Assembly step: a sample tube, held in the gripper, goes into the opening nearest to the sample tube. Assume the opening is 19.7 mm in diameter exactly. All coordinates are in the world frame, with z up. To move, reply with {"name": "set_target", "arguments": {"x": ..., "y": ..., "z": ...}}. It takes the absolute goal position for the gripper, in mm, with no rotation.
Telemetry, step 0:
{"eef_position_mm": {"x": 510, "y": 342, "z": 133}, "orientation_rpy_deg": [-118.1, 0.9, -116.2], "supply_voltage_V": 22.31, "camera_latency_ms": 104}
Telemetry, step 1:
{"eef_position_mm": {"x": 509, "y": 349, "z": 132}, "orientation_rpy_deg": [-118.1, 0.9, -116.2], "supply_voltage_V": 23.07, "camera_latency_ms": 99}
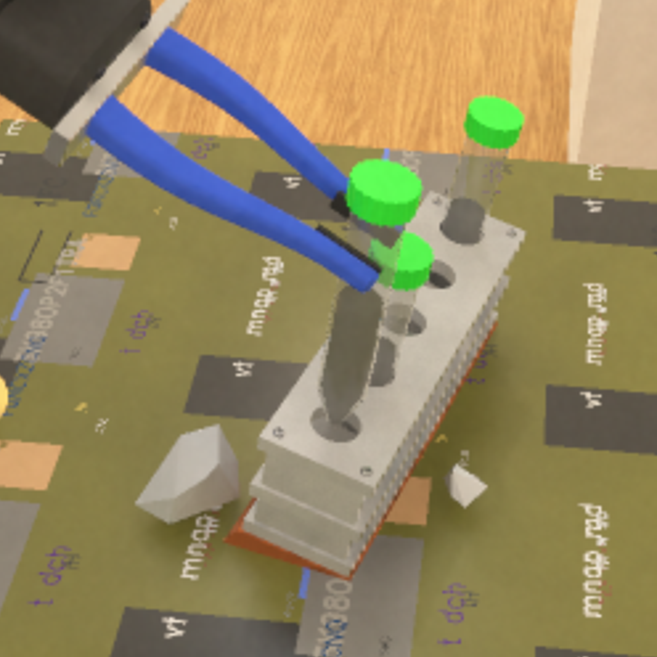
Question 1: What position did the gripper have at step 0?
{"x": 510, "y": 342, "z": 133}
